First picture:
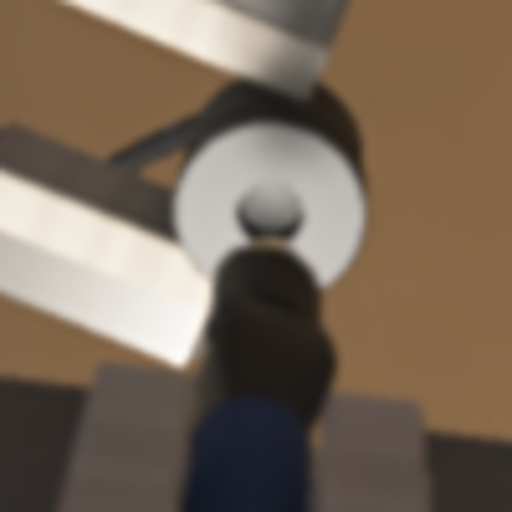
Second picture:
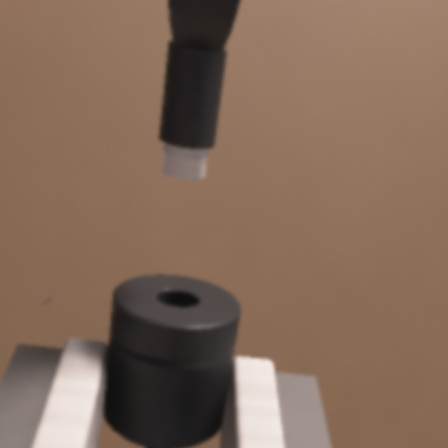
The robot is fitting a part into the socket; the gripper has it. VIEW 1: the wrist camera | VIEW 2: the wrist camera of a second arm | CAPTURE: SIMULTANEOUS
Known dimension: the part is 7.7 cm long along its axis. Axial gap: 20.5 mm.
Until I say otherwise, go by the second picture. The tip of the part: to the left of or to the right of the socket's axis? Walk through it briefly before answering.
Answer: Leading end at [182, 174], socket at [178, 298]
Gap along the axis ≈ 20.5 mm
Pushed straight in, it lands at [168, 296]
Its miss has a component of 9.6 px to the left
Scale that way ≈ 6.09 px/mm
Offset = 9.6 / 6.09 = 1.6 mm
=> Left
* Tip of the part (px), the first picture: [269, 267]
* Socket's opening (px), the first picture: [270, 215]
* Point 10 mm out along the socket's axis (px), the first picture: [266, 245]
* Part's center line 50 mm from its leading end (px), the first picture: [246, 502]
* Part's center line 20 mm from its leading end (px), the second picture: [199, 35]
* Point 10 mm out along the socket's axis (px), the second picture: [185, 240]
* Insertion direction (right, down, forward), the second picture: [-0.16, 0.89, 0.43]
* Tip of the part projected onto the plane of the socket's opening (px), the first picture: [276, 203]
